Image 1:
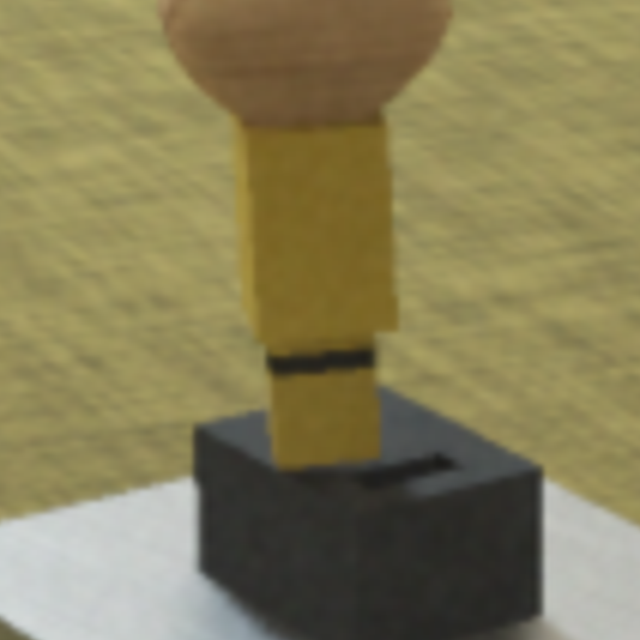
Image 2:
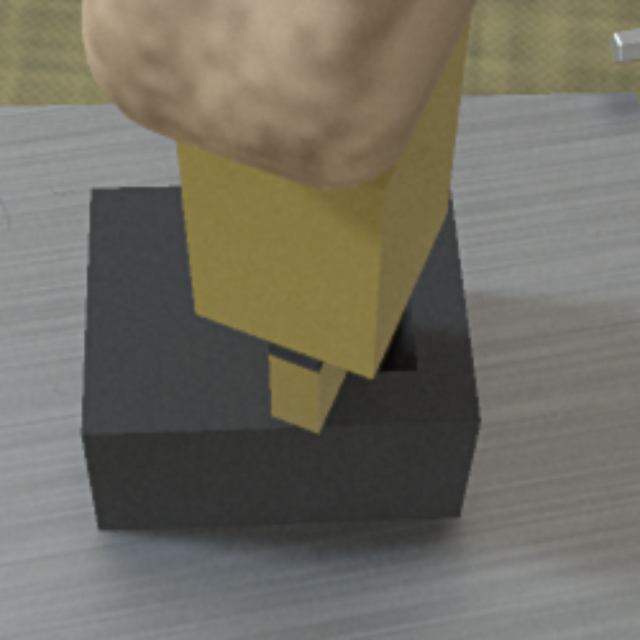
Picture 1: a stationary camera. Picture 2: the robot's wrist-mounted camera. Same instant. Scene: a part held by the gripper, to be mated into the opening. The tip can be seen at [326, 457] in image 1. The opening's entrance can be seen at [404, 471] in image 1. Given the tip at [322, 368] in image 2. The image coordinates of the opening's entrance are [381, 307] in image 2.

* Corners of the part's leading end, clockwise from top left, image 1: [274, 456], [373, 446], [378, 459], [278, 468]
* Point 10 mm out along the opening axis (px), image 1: [404, 402]
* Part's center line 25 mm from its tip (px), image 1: [317, 282]
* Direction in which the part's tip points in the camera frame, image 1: [0.05, 0.96, 0.29]
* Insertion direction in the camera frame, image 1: [0.00, 0.96, 0.29]
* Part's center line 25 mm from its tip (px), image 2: [324, 233]
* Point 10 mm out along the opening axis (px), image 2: [387, 253]
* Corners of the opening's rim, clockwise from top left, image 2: [346, 247], [404, 245], [418, 370], [356, 372]
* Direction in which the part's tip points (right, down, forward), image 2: [0.00, 0.58, 0.82]
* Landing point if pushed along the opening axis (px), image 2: [322, 376]
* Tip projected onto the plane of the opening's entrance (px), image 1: [326, 469]

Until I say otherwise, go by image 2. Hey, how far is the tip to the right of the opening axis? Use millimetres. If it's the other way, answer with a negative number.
-5.5

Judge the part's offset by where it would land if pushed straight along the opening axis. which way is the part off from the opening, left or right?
left

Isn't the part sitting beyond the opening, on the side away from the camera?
No

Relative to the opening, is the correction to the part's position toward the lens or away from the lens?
Away from the lens

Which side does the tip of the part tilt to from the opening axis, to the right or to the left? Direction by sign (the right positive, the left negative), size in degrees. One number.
1.3

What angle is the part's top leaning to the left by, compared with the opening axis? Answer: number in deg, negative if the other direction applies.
1.3

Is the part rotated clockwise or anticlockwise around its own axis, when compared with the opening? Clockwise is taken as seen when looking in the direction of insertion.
Clockwise

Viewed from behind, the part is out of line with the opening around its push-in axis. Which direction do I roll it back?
Counterclockwise

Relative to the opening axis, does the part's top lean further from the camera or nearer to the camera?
Nearer

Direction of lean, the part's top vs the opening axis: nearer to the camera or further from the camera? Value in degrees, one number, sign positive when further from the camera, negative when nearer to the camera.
-2.4

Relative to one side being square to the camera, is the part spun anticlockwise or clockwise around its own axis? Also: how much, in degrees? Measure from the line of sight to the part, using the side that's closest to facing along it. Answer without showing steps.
22.0° clockwise
